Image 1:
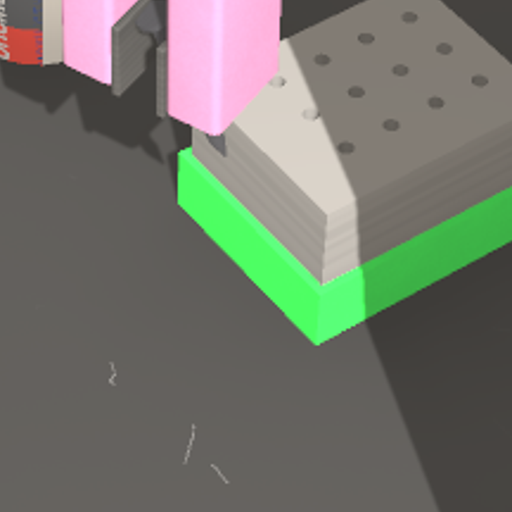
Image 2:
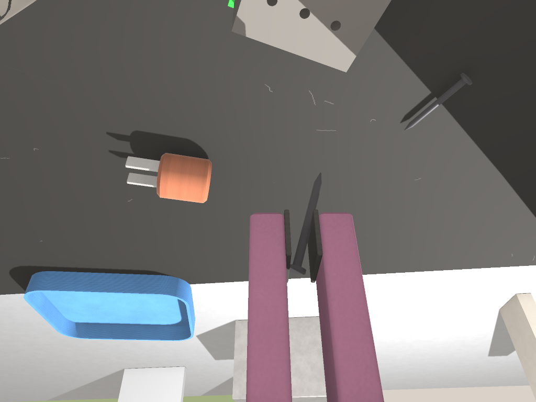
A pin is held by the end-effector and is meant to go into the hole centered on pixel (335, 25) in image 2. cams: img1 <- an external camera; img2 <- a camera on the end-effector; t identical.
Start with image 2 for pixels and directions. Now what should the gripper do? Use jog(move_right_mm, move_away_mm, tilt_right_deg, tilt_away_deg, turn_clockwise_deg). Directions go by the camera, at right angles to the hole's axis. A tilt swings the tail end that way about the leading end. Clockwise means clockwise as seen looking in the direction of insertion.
jog(12.2, -34.2, 19, -9, 0)
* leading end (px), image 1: (225,156)
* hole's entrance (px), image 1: (345,147)
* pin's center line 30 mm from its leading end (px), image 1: (162,32)
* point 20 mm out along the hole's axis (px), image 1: (352,65)
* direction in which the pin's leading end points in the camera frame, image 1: [0.34, 0.65, 0.68]
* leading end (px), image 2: (320,172)
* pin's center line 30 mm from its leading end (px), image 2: (299,257)
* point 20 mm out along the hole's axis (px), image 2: (344,64)
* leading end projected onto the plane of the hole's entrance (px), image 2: (313,120)
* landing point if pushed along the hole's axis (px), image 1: (220,265)
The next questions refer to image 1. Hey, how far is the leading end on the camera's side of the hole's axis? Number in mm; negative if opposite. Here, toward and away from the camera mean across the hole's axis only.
30
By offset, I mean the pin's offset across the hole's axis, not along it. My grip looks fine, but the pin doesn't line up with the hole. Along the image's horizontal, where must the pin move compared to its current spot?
To the right of it.
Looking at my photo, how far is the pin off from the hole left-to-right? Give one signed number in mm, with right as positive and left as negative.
-20 mm
